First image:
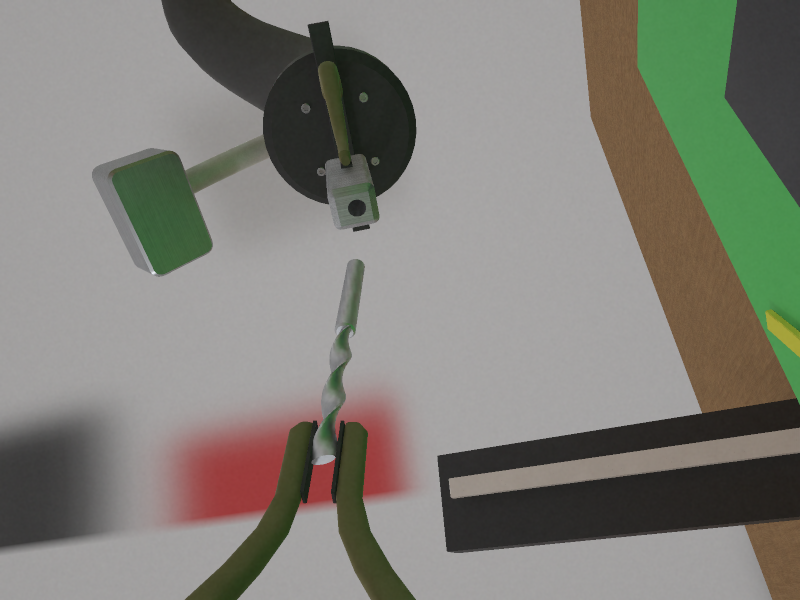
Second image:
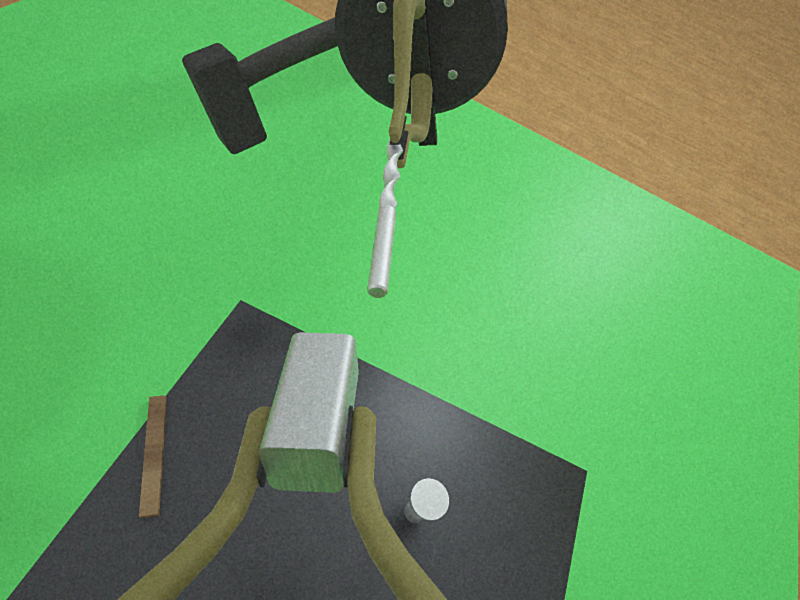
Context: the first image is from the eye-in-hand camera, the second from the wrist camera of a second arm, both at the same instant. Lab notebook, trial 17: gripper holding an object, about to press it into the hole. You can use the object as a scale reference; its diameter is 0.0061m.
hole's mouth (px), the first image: (357, 208)
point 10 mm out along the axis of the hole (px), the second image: (332, 326)
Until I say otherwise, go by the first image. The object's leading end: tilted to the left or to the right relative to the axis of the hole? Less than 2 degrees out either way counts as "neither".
right
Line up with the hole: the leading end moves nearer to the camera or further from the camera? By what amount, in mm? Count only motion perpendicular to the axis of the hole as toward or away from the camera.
nearer, 12 mm
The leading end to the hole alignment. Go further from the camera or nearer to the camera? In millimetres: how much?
nearer, 12 mm
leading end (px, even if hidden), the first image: (356, 265)
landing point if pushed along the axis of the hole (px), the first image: (352, 239)
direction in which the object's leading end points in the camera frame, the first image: [0.02, -0.60, 0.80]
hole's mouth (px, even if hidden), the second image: (326, 352)
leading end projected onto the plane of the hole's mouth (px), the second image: (370, 342)
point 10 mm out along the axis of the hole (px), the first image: (359, 219)
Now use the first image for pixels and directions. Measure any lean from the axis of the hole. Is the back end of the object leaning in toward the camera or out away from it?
away
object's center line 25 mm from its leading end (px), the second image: (384, 232)
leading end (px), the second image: (377, 292)
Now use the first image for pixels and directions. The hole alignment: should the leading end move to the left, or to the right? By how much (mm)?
right, 4 mm
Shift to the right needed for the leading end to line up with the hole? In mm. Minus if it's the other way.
4
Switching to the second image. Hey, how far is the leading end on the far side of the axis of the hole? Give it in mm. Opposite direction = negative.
-6
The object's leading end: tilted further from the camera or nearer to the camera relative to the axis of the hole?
further
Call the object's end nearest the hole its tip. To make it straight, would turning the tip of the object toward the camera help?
Yes
